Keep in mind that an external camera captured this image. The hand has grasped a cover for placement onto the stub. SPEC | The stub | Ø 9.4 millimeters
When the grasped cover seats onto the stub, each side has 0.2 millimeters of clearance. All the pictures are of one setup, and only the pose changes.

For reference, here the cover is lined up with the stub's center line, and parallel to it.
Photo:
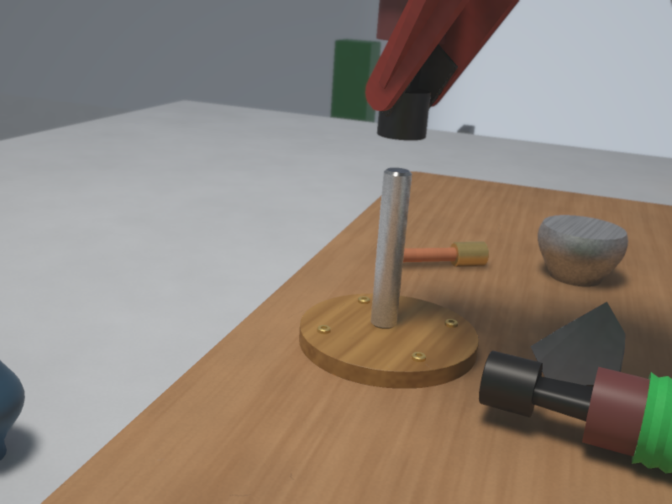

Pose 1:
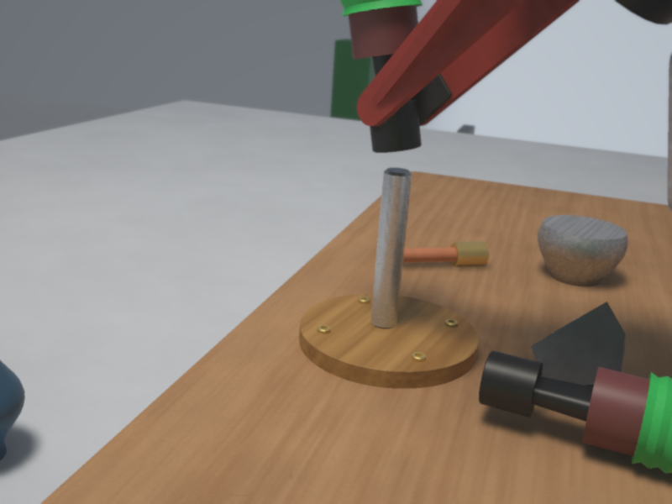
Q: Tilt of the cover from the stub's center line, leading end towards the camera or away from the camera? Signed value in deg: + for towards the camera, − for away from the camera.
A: 3.9
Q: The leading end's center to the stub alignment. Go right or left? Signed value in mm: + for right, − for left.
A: 1.0
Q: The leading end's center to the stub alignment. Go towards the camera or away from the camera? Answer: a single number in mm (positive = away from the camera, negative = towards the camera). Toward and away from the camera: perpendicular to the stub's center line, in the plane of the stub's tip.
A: 1.0
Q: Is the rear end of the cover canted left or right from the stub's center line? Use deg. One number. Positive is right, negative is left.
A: -11.4
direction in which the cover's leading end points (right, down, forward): [0.13, 0.96, 0.25]

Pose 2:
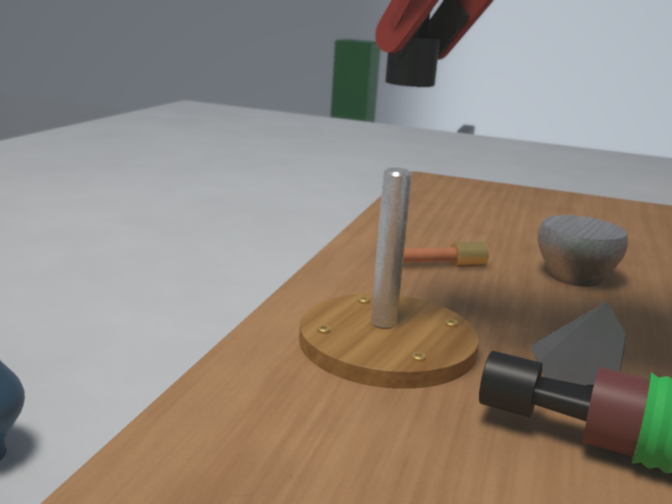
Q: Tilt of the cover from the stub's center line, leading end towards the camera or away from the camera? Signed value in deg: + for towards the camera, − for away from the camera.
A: 0.3
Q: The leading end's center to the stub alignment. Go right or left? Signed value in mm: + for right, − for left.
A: -1.1
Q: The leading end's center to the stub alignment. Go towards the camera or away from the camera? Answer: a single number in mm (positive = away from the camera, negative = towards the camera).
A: -3.6
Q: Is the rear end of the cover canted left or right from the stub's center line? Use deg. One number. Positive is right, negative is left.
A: 0.1
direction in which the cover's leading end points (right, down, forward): [-0.07, 0.94, 0.33]

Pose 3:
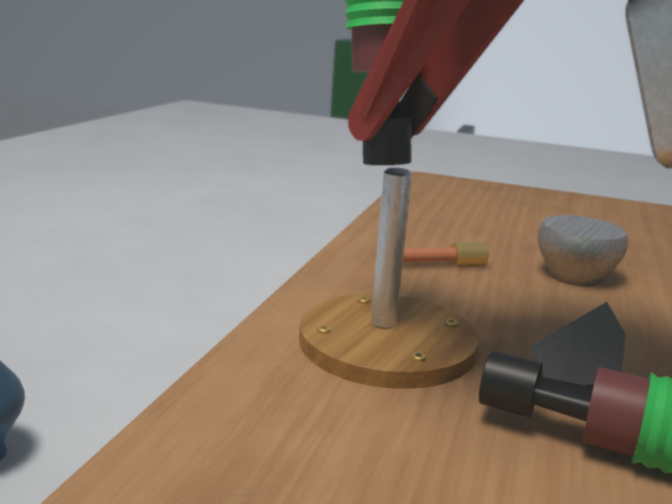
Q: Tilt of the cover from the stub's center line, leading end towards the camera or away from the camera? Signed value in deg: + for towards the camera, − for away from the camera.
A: 6.7
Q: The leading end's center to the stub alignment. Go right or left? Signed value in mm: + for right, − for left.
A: 3.8
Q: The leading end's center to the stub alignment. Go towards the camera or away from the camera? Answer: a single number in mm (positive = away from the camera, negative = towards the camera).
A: -0.6
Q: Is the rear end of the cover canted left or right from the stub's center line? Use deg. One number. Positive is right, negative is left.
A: -6.1
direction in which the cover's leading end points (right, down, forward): [0.03, 0.98, 0.22]

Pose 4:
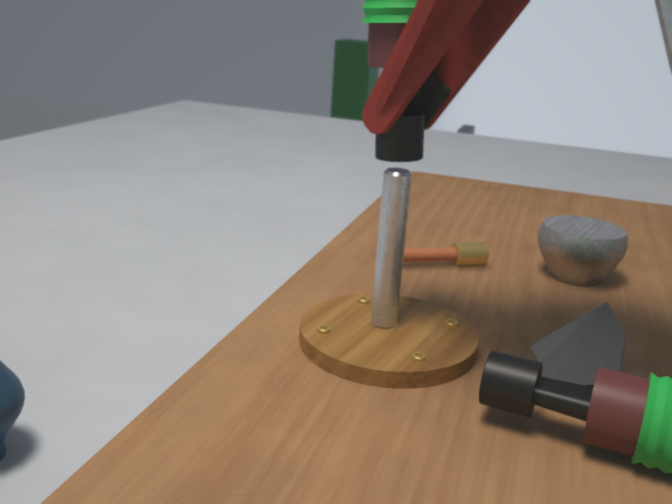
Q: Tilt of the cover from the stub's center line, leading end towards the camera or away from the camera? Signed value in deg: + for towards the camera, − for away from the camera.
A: 1.0
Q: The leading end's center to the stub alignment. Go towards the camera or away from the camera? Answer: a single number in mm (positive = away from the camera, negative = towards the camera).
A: -4.1
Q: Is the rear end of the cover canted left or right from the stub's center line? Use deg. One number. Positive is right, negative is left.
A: -4.1
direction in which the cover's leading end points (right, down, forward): [0.00, 0.95, 0.31]

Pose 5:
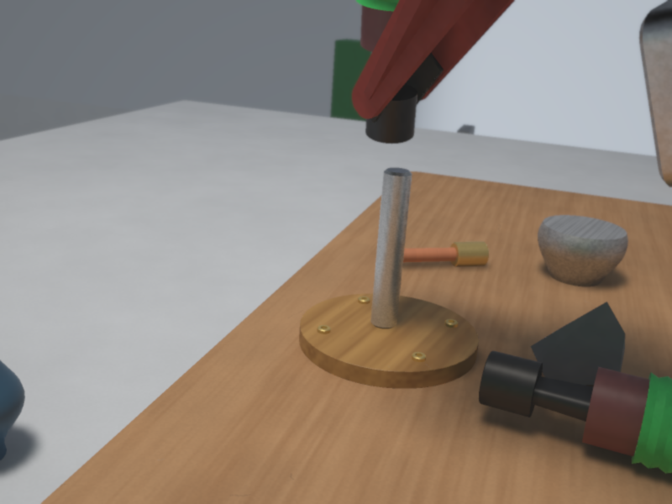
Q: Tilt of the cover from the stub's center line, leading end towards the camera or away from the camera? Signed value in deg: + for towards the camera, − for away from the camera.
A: -14.3
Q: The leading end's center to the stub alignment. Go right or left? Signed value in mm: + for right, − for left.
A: 3.8
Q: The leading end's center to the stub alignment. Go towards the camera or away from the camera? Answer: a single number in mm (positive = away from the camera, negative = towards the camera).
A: -3.4
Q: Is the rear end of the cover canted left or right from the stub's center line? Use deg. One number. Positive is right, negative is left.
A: -1.4
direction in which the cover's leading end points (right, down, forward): [-0.02, 0.83, 0.56]

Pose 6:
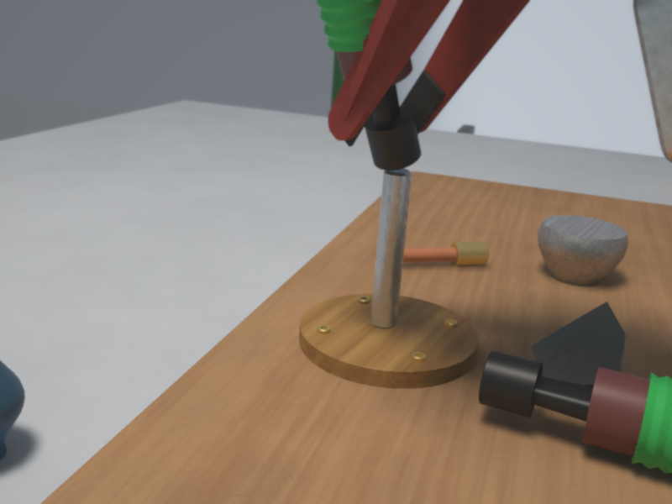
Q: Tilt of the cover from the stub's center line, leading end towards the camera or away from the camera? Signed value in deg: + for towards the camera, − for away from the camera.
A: -18.6
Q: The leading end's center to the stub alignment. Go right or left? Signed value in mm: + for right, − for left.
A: 0.6
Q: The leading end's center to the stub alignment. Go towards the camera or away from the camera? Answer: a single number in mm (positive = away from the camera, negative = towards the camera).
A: -1.6
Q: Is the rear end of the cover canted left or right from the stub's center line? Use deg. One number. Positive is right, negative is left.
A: -16.0
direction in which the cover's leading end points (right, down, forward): [0.24, 0.78, 0.58]
